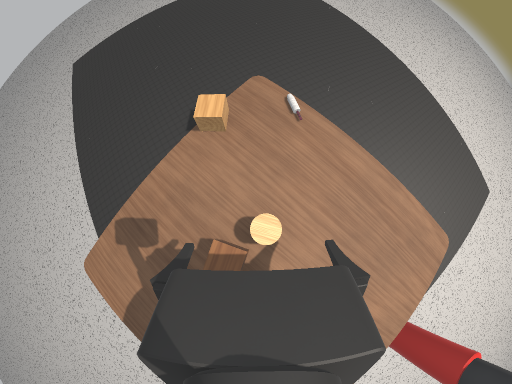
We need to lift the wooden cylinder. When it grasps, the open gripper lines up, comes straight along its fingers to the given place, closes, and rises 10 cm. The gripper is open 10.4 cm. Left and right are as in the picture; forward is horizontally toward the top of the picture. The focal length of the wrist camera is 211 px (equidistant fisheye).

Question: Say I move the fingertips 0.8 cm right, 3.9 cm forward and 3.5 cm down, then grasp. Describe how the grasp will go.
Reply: The fingers miss it, and close on air.

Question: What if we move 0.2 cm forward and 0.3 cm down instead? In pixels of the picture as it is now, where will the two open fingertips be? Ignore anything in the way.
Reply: [195, 242] and [323, 239]

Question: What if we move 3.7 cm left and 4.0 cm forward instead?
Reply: [156, 196] and [278, 193]
